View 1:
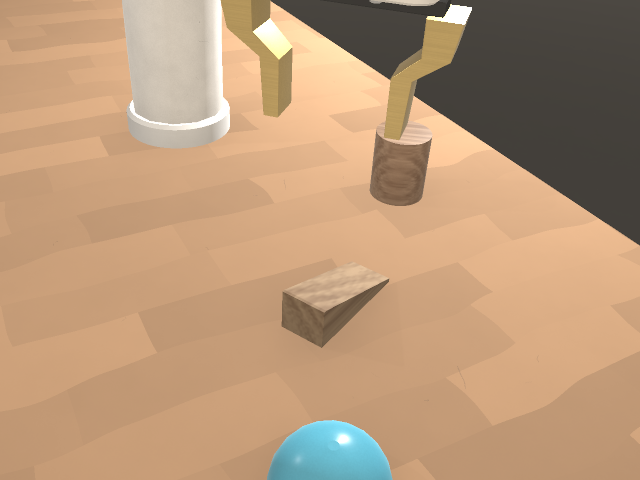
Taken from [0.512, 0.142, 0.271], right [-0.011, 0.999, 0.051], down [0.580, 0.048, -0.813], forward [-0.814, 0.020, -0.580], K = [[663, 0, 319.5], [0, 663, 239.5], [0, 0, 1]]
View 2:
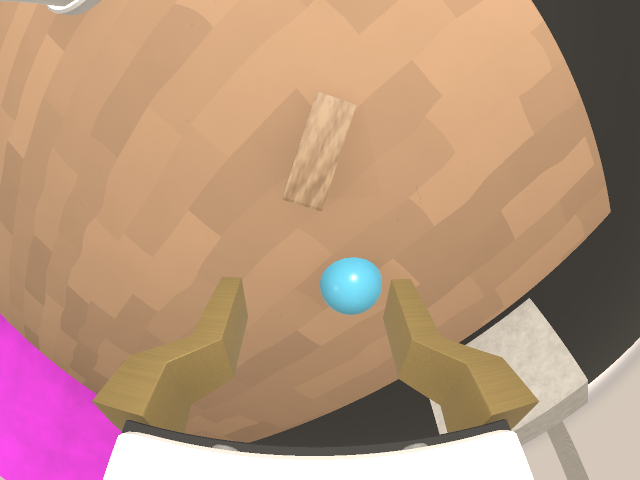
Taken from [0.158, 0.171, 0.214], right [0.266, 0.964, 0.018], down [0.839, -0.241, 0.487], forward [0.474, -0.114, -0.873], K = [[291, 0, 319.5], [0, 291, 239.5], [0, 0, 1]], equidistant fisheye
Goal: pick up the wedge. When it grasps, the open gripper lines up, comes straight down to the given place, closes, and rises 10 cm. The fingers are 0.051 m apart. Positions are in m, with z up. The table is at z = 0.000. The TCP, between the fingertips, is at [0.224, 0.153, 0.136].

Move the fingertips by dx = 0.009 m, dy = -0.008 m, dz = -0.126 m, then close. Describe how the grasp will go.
It's held firmly, and lifts cleanly.

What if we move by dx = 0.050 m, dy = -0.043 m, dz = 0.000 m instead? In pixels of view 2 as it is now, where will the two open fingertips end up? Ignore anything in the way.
[210, 383] and [310, 390]

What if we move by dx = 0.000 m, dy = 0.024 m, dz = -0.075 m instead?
[311, 202] and [399, 204]

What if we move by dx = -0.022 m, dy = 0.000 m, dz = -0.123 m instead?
[270, 158] and [342, 159]

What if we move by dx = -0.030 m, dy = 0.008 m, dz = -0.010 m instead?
[239, 207] and [391, 210]

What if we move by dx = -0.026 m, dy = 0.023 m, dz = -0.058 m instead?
[293, 168] and [397, 171]

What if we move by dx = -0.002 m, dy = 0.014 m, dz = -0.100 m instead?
[296, 189] and [374, 191]

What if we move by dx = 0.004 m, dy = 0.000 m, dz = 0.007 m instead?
[246, 321] and [392, 322]

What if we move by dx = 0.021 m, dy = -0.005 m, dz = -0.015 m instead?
[261, 313] and [376, 314]
